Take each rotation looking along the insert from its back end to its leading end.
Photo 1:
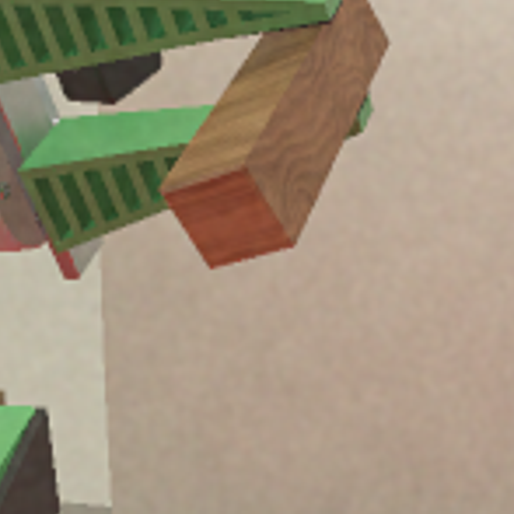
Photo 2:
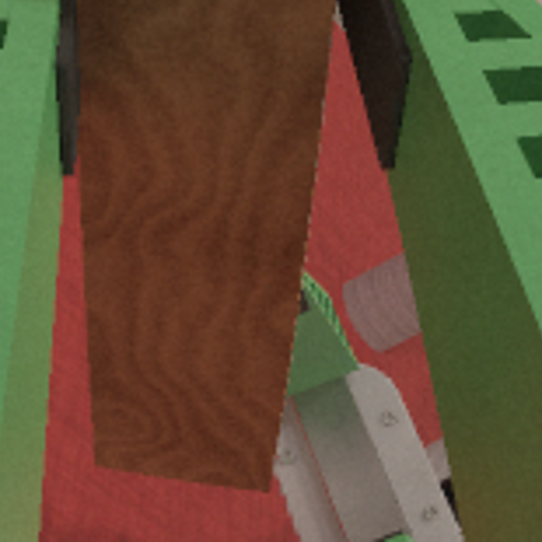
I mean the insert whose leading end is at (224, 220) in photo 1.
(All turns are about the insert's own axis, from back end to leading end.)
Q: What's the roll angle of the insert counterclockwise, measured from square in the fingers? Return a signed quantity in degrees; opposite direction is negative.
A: -12
